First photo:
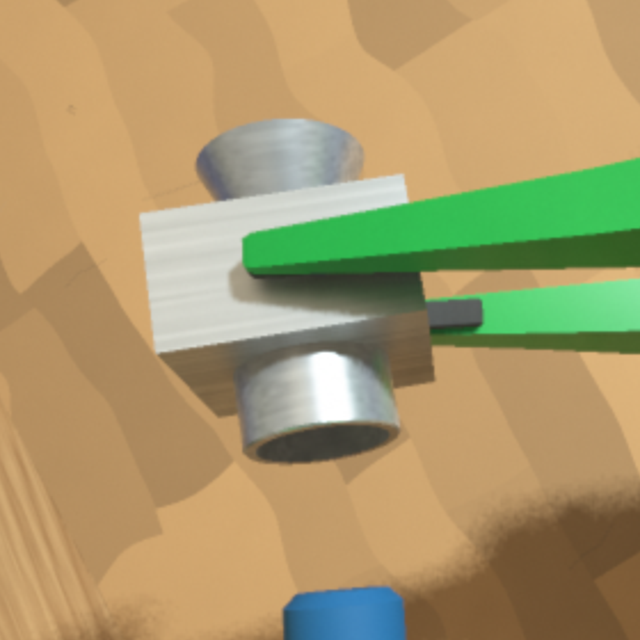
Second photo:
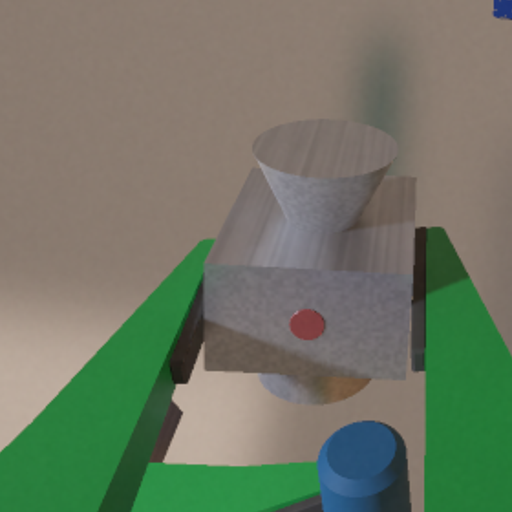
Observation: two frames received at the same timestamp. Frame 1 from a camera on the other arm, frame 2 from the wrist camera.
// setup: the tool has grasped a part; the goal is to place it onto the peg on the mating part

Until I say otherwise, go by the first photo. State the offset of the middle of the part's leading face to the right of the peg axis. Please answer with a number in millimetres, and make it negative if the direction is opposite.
-1.4

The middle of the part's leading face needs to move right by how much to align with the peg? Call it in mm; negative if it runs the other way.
1.4

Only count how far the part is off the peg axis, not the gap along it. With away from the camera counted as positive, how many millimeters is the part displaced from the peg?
-6.4 mm

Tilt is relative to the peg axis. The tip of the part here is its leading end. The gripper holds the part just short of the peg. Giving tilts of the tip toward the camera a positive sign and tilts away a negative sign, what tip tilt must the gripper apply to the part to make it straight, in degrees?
-8°

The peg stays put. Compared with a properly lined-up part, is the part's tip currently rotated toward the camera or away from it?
The tip is rotated 8° toward the camera.

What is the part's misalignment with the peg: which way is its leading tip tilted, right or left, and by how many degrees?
Right, 5 degrees

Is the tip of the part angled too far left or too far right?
Too far right
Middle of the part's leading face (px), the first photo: [323, 444]
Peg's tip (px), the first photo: [342, 590]
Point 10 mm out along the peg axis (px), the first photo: [338, 521]
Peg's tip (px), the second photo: [361, 449]
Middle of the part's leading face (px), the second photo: [317, 363]
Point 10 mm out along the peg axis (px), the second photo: [357, 409]
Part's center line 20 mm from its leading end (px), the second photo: [321, 268]
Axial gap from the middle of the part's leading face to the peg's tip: 20.8 mm
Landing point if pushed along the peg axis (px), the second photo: [328, 448]
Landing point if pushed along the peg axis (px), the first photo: [332, 592]

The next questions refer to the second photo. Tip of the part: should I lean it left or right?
Right.

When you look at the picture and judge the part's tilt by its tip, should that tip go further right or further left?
The tip should go further right.
